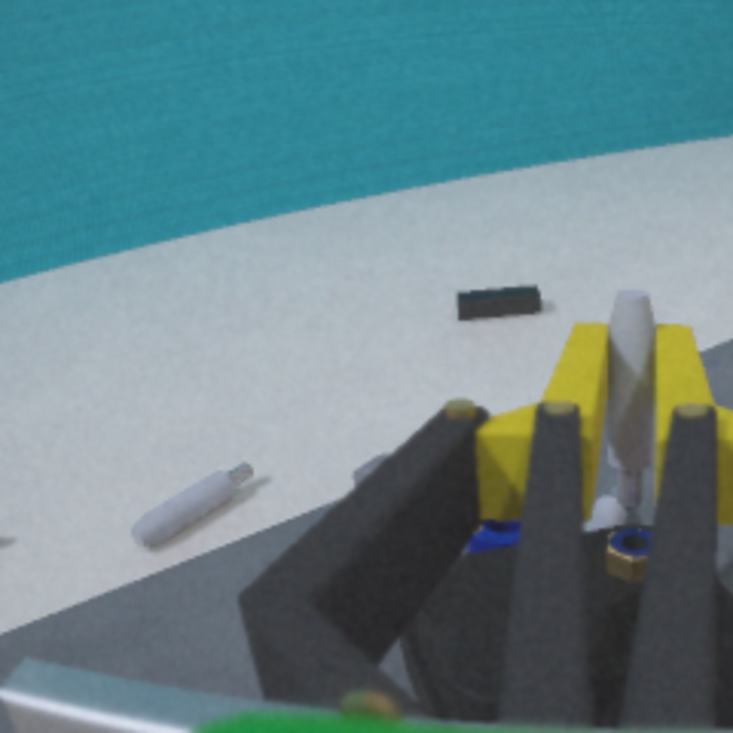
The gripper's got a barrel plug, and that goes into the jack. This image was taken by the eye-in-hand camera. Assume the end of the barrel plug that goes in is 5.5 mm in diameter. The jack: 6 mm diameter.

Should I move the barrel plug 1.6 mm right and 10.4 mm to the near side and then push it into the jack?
Not yet. Tilt the barrel plug's back end 2° right, pivoting on its leading end. Then make that move, and push it straight in.
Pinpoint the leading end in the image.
(629, 504)
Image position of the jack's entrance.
(635, 542)
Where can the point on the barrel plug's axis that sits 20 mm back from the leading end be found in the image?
(630, 422)
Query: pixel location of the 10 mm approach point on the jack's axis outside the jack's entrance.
(637, 502)
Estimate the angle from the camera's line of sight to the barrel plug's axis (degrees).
61
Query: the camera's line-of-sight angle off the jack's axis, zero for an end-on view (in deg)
57
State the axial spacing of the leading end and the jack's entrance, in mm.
3.1
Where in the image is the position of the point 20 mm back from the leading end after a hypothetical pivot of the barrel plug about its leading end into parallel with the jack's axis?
(634, 423)
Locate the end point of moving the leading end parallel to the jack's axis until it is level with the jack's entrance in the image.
(629, 516)
